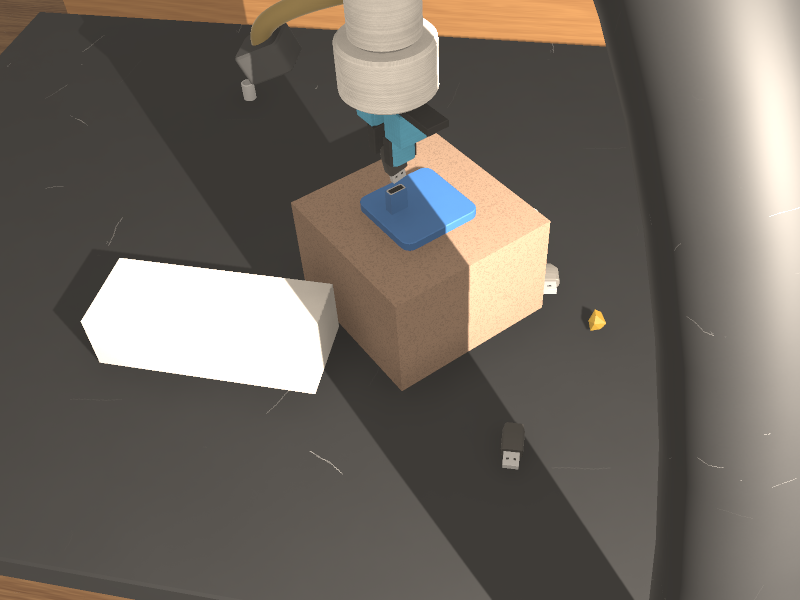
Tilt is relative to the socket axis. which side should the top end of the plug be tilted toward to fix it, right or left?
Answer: right

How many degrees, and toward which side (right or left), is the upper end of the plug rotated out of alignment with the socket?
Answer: 6.8° to the left

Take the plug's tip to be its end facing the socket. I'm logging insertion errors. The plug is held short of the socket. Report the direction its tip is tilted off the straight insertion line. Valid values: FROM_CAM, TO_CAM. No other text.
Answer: FROM_CAM

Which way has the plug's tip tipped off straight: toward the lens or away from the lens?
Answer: Away from the lens, by 11.2°.

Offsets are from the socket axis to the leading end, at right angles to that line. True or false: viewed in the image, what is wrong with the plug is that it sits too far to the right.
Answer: True

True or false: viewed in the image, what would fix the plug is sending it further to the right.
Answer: False

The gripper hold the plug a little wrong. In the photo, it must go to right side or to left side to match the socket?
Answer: Left side
